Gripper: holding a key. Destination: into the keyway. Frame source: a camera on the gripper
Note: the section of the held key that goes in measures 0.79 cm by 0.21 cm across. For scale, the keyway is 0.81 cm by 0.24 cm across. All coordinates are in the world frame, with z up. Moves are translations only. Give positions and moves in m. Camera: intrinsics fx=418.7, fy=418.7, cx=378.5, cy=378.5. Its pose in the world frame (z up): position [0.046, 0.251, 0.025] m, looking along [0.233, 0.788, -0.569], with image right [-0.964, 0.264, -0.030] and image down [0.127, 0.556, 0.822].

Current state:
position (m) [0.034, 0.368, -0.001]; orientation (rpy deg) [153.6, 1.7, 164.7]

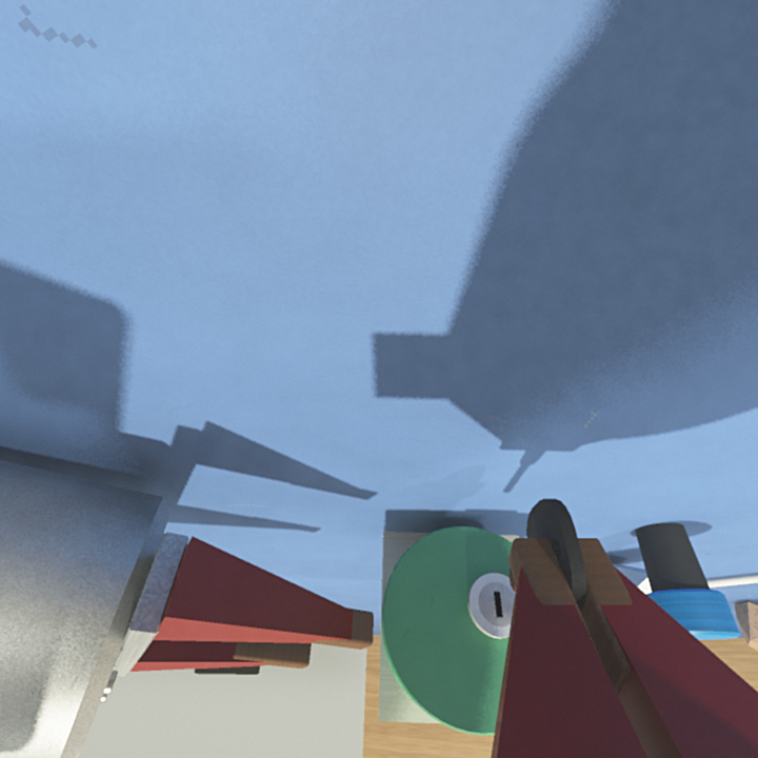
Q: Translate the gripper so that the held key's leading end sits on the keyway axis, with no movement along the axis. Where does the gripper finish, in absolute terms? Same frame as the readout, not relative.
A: [0.035, 0.368, 0.003]
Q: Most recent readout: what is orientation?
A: [153.6, 1.7, 164.7]
